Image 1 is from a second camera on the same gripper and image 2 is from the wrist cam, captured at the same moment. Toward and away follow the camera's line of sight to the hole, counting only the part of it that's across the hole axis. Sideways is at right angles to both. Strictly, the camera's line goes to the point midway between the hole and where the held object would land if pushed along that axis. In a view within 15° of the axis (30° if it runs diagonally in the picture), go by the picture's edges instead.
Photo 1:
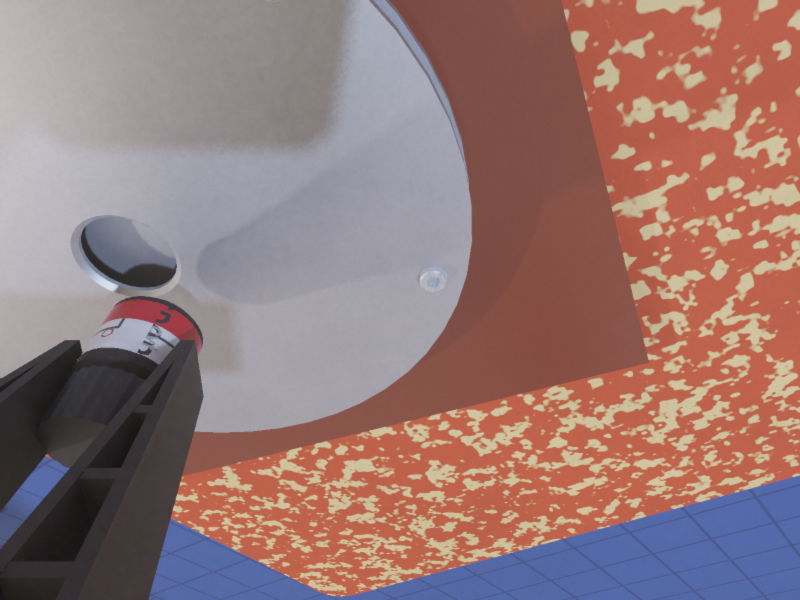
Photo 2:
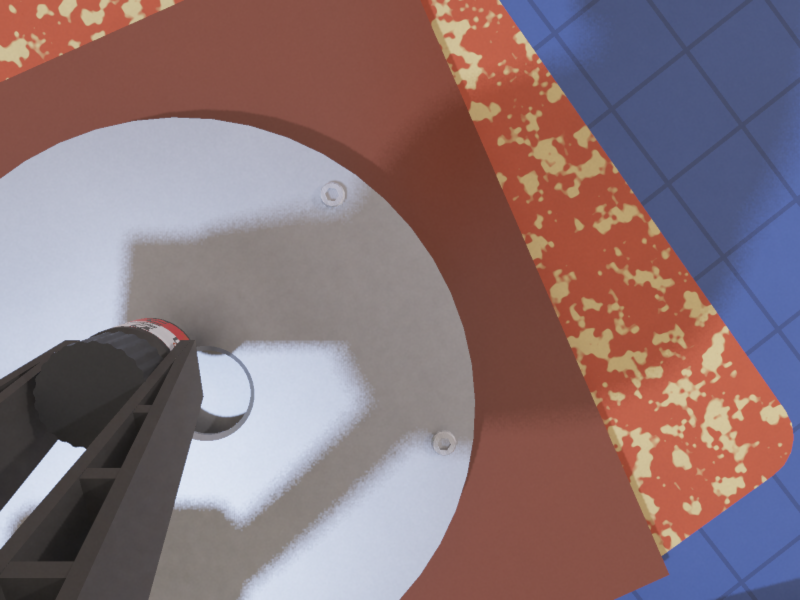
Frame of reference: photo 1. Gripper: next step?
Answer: Tilt the held jar's tail end 4 deg right, pivoting on its leading end. Shift the held jar 13 mm left and 4 mm closer to the camera. Then push it straight in.
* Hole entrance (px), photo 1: (126, 259)
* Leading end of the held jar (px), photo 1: (160, 324)
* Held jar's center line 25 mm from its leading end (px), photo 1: (111, 412)
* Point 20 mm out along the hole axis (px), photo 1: (91, 320)
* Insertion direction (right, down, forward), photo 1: [0.02, -0.68, 0.73]
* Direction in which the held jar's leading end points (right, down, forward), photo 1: [0.08, -0.65, 0.75]
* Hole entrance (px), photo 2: (206, 393)
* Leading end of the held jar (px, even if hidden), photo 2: (154, 360)
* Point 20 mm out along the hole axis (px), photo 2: (178, 412)
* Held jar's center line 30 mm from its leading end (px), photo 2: (100, 390)
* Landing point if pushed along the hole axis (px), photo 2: (171, 354)
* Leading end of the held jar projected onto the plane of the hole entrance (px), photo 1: (175, 291)
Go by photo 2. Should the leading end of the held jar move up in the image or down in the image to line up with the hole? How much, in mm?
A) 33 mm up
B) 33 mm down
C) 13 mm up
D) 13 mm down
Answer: D
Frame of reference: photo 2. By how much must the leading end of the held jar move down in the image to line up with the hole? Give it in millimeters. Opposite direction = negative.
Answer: 13
